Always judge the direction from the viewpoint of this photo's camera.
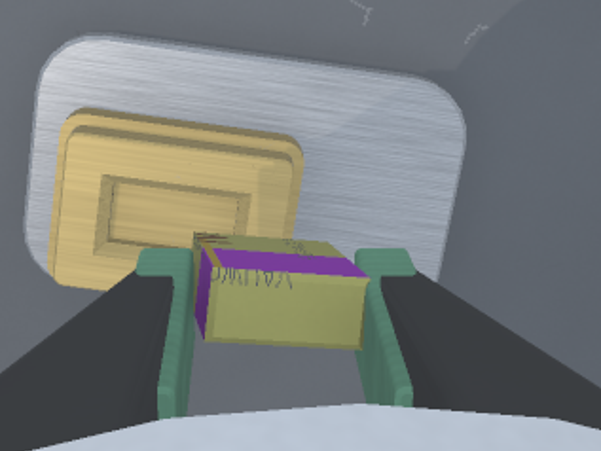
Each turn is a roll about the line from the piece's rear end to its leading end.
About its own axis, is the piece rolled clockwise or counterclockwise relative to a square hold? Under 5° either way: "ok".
clockwise
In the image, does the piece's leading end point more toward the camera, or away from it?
away
